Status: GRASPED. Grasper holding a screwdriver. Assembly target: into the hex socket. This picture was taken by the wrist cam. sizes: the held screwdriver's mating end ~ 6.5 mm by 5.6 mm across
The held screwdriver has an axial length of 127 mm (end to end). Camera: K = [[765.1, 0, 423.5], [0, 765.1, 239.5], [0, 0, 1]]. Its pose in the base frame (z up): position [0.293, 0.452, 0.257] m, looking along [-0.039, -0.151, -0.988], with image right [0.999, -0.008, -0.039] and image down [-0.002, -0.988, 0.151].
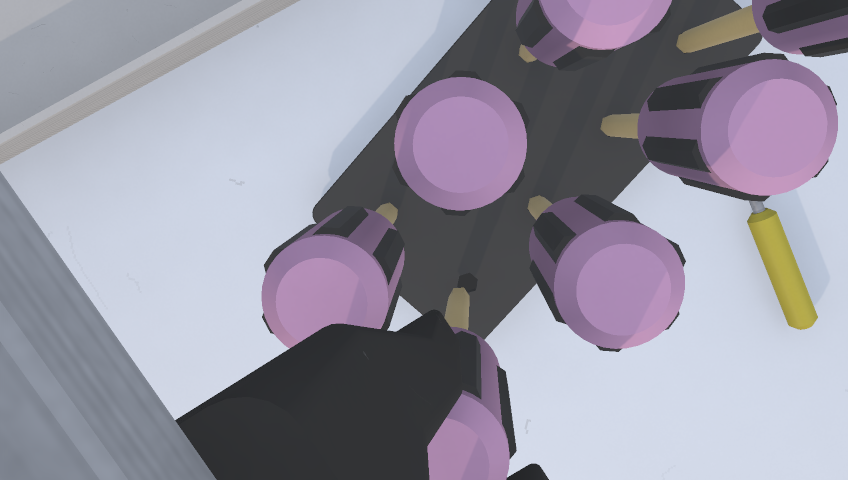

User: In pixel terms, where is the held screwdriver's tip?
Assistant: (459, 296)
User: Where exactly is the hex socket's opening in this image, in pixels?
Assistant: (467, 283)
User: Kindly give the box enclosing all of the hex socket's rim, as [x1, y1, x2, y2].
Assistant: [457, 272, 477, 293]
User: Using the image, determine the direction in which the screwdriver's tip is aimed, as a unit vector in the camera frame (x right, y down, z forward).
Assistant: [0.07, -0.12, 0.99]
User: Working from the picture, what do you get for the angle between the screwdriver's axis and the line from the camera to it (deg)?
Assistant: 11°
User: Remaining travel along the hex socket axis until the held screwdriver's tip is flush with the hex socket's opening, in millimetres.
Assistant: Hard to tell when looking along the axis: about 0 to 24 mm. A look from the side would help.
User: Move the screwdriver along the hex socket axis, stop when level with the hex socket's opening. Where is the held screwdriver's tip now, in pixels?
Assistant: (459, 293)
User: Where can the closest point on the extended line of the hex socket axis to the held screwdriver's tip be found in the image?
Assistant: (467, 286)
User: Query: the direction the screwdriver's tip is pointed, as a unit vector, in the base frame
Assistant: [0.03, -0.03, -1.00]
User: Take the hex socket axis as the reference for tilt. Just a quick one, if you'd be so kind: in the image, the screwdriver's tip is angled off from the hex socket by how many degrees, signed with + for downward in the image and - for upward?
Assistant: +2°
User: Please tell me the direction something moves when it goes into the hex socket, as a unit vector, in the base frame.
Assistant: [0.00, 0.00, -1.00]
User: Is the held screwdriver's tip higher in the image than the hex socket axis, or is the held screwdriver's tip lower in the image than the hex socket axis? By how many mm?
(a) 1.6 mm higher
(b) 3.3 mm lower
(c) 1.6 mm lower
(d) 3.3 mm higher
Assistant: b
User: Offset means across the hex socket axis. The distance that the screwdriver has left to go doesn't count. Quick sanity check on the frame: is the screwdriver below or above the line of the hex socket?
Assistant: Below
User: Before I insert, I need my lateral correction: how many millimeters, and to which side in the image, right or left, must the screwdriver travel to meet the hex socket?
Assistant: 2.6 mm, right
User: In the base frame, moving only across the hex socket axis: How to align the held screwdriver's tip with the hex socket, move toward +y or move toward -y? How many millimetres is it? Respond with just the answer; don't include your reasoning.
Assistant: +y, 3.3 mm
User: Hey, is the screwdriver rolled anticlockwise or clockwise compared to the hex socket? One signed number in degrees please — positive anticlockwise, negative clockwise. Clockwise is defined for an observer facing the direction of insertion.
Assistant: -16
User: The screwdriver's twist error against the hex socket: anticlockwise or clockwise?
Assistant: The twist error is clockwise.
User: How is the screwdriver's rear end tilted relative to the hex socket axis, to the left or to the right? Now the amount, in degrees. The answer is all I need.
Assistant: left, 2°
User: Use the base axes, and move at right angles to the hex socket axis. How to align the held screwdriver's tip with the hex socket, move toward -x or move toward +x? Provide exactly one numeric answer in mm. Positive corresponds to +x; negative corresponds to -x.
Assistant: 2.7
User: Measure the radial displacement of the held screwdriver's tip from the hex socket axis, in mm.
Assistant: 4.2 mm
